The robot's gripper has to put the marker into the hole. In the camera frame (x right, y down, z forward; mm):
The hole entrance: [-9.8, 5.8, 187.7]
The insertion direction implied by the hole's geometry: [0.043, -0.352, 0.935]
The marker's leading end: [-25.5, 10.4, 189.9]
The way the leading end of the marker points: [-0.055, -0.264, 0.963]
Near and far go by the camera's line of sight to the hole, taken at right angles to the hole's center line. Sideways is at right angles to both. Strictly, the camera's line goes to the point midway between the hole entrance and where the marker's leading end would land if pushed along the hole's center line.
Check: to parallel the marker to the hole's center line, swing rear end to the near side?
No
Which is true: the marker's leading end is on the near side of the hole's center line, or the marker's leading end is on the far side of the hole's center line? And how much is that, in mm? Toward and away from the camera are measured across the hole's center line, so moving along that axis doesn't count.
Far side, 9.9 mm
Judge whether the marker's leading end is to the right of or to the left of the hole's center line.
Left
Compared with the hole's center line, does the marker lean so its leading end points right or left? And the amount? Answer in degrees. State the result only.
Left, 4°
